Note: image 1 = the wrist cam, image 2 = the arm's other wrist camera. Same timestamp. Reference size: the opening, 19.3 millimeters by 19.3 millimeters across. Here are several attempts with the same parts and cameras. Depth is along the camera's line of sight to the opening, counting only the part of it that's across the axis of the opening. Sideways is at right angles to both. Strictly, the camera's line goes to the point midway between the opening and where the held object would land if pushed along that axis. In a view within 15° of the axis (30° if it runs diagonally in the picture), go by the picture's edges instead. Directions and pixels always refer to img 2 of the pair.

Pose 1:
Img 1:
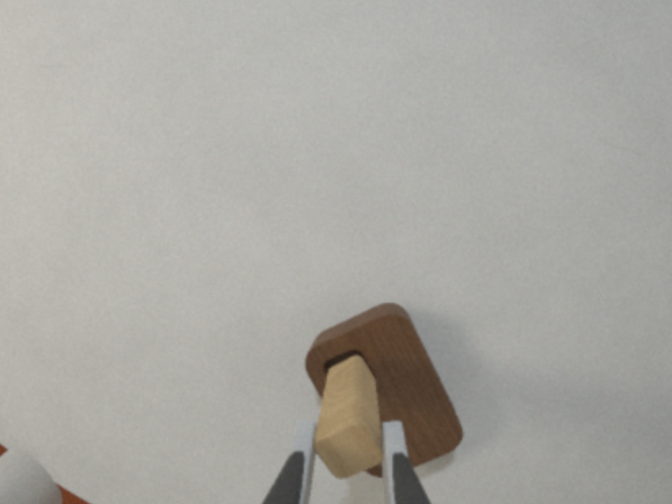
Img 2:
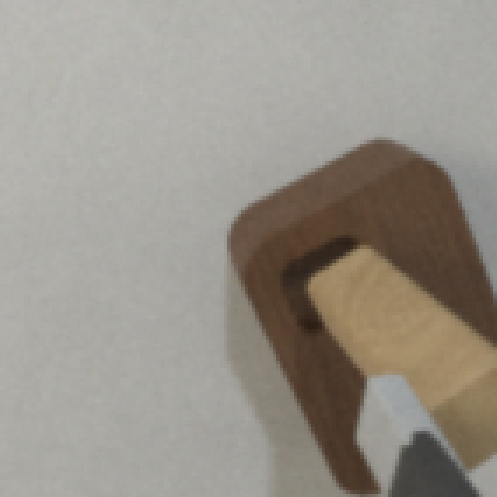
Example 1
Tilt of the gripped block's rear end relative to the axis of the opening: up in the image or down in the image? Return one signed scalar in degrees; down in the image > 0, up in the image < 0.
-1
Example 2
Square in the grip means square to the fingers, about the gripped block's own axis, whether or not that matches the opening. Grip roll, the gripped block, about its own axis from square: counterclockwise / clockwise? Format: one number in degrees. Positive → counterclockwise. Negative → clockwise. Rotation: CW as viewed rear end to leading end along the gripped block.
31
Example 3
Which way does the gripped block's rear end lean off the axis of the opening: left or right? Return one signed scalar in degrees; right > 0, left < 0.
3
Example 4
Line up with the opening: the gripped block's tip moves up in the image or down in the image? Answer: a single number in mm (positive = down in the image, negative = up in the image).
2
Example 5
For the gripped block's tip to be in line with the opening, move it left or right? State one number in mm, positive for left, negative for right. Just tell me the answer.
2
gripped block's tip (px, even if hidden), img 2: (351, 291)
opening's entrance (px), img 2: (331, 286)

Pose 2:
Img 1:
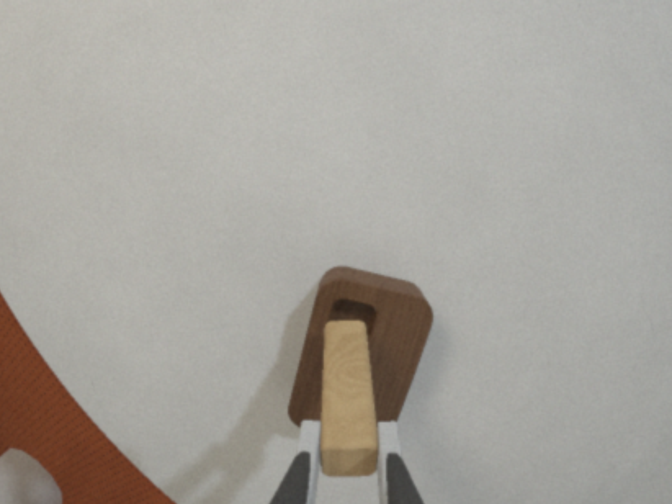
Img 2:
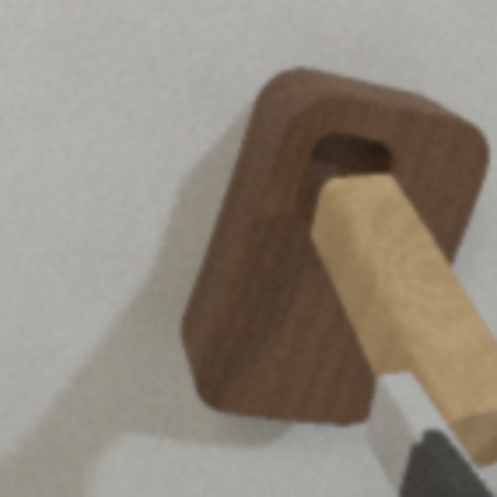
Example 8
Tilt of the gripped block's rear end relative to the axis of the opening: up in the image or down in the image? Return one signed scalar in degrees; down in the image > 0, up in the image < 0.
14
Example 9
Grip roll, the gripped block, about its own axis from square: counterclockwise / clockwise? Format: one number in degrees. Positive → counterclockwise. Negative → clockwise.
0
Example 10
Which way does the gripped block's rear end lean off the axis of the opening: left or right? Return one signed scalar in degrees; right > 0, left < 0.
2
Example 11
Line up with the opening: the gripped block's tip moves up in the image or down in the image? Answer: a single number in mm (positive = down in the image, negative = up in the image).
-2
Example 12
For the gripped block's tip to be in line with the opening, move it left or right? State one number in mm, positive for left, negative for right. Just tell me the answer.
-3
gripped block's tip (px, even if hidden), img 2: (352, 208)
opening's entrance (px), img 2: (347, 181)

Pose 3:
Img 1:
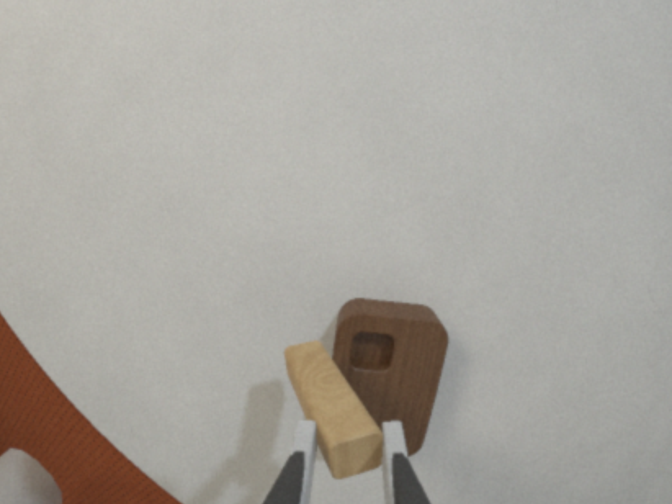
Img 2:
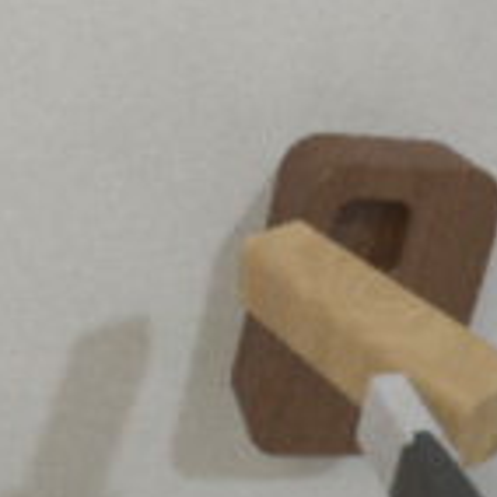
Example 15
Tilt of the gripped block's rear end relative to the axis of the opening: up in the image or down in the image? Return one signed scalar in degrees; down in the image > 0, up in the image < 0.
4
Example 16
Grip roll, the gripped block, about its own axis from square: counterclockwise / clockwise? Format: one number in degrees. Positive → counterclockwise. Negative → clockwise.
5
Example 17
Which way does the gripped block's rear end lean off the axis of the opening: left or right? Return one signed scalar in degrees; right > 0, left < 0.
20
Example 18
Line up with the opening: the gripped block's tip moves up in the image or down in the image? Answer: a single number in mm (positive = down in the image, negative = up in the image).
5
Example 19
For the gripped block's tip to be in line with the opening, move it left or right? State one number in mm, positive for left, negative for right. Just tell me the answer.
-29
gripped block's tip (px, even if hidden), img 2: (270, 262)
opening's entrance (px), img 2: (370, 240)

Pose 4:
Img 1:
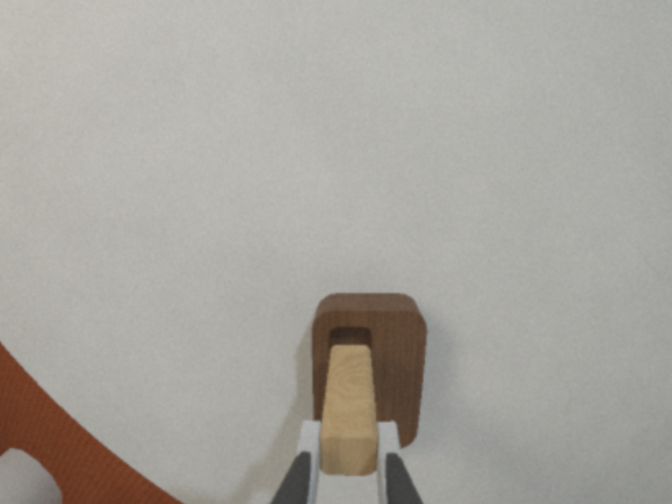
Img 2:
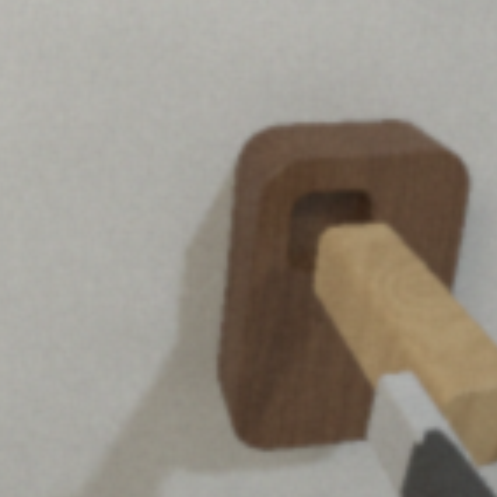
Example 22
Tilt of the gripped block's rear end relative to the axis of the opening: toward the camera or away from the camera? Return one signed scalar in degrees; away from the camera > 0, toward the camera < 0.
0
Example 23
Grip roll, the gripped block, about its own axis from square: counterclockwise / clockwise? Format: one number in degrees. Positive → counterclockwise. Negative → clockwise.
0
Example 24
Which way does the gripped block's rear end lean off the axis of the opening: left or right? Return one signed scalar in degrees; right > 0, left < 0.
0
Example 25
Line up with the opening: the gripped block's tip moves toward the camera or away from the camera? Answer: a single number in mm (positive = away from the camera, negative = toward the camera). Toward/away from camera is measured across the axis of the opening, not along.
0
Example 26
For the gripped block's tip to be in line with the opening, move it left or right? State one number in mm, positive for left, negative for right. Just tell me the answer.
0
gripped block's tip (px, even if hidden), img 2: (352, 259)
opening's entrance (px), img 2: (331, 232)
